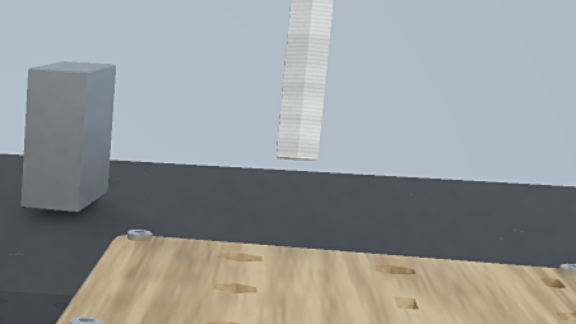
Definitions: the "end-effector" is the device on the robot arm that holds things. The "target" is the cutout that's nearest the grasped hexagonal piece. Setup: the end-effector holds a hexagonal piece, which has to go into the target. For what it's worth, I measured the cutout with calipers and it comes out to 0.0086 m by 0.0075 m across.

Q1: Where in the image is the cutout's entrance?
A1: (235, 288)
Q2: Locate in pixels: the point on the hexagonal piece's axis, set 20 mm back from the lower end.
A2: (308, 39)
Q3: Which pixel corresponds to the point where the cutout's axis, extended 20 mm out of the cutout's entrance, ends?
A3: (246, 175)
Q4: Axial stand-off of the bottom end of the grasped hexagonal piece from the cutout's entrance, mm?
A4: 24 mm
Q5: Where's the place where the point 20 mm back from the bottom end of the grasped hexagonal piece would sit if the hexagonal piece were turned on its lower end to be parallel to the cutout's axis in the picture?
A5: (308, 38)
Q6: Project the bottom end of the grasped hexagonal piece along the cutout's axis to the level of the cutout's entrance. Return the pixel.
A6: (282, 295)
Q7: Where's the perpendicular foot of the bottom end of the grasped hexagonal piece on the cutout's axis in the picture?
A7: (247, 154)
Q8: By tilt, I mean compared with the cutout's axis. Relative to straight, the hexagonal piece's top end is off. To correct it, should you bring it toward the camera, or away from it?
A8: toward
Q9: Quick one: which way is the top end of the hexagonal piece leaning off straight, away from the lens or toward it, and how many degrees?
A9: Away from the lens, 7°
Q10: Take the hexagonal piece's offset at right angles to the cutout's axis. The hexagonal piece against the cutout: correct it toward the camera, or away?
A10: away
